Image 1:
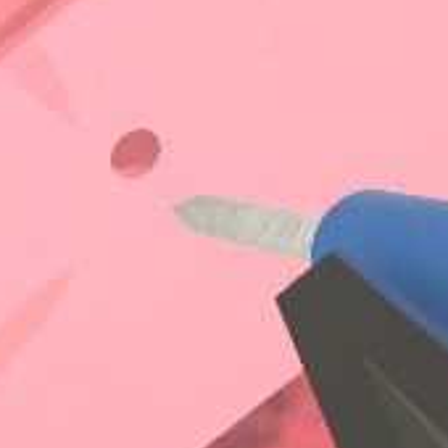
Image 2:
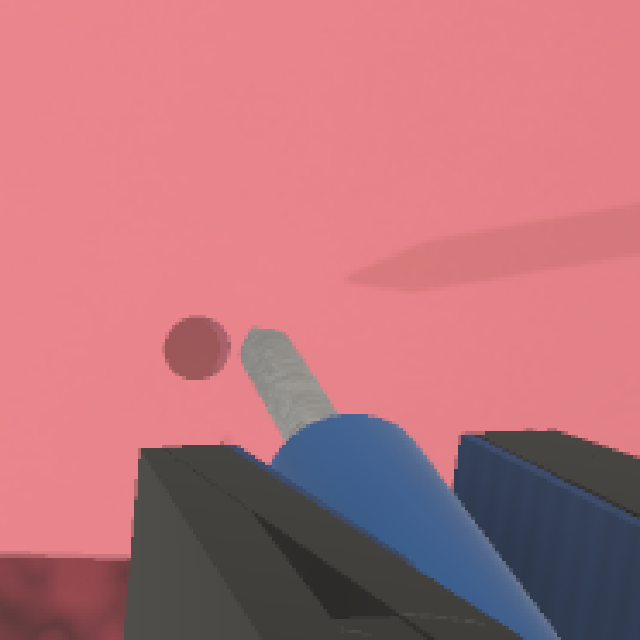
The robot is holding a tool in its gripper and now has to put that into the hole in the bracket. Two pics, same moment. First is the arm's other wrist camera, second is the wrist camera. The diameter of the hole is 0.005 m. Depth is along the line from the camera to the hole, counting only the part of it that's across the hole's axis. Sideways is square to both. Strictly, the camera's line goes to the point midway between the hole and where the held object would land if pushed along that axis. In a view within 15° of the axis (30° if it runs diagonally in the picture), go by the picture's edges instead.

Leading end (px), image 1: (174, 208)
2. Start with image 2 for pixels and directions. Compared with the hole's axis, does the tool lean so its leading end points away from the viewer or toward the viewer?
Away
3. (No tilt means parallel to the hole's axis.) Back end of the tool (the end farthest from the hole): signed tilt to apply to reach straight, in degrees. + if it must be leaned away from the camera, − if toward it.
10°
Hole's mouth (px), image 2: (196, 348)
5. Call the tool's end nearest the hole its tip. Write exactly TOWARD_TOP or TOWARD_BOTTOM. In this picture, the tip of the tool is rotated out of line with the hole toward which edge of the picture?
TOWARD_TOP
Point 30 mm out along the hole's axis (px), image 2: (365, 343)
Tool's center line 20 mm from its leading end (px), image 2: (308, 422)
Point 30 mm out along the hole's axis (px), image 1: (326, 310)
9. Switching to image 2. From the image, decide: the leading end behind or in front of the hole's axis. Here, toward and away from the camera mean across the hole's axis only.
Behind
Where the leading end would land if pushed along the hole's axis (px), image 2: (214, 332)
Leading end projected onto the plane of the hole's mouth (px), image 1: (131, 172)
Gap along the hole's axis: 7.9 mm
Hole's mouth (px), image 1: (135, 154)
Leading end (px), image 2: (253, 330)
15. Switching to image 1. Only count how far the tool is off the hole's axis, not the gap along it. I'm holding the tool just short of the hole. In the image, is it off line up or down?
down
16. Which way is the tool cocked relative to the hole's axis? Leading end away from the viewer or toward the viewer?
Away
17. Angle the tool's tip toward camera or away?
toward
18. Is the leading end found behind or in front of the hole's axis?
Behind
